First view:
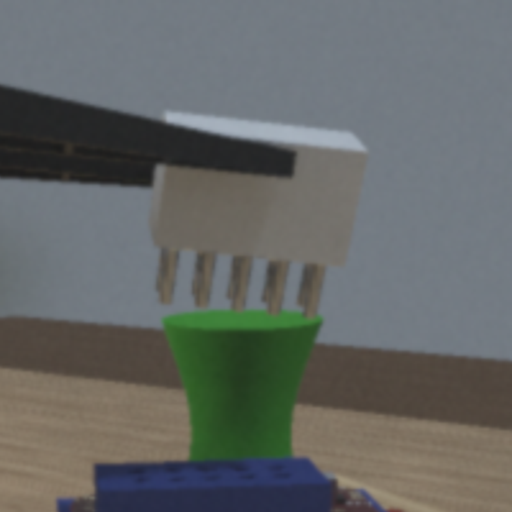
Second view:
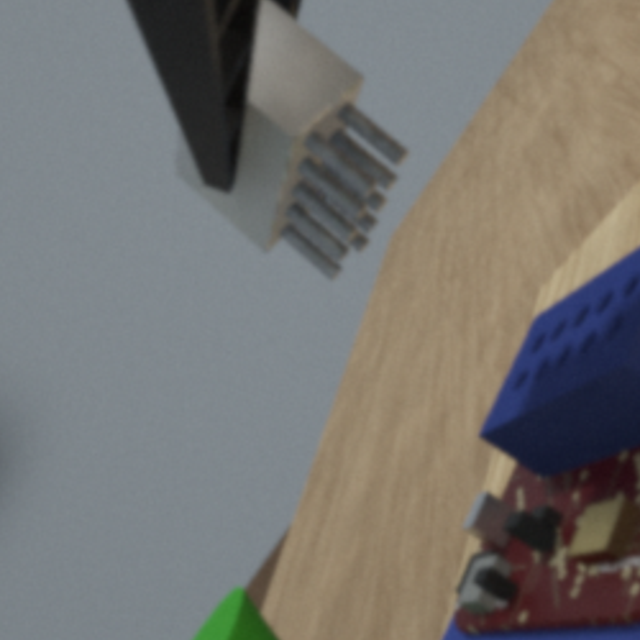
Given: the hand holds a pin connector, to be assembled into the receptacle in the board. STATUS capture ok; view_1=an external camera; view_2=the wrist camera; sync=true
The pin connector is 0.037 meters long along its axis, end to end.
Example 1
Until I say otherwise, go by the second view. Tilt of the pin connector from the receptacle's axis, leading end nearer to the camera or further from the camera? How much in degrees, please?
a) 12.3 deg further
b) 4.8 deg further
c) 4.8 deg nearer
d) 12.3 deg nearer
d
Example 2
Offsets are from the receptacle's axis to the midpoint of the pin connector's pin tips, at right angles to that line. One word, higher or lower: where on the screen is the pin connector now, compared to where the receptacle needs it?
lower
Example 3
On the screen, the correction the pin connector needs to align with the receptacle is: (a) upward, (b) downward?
(a) upward
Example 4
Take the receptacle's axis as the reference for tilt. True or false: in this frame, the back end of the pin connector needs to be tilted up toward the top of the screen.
False
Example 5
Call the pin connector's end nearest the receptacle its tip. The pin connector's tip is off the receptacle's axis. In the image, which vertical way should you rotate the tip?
Up
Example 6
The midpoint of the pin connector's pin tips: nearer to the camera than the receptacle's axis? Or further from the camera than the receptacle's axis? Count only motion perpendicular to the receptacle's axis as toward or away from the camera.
further
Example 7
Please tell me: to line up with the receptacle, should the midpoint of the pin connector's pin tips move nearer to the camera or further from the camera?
nearer
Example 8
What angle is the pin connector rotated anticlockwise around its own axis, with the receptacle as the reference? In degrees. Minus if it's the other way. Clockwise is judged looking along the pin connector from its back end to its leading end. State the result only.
0.0
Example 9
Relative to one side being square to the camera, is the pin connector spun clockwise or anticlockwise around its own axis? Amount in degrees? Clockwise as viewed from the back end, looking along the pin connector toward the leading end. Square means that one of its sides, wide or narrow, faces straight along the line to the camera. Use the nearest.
28.1 deg anticlockwise
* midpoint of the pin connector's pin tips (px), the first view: x=235, y=303
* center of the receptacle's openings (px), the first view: x=208, y=473
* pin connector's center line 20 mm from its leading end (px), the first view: x=250, y=213
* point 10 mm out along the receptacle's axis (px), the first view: x=208, y=429
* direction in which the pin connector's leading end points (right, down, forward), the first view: [-0.12, 0.87, 0.49]
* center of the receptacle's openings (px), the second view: x=571, y=336
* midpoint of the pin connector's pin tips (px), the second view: x=367, y=220
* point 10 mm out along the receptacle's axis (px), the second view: x=520, y=302
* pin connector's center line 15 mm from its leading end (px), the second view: x=303, y=165
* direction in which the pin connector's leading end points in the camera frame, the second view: [0.74, 0.63, -0.24]
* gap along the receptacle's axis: 3.81 cm
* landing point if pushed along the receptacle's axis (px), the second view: x=556, y=344
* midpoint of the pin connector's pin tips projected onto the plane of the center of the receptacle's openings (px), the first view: x=233, y=472
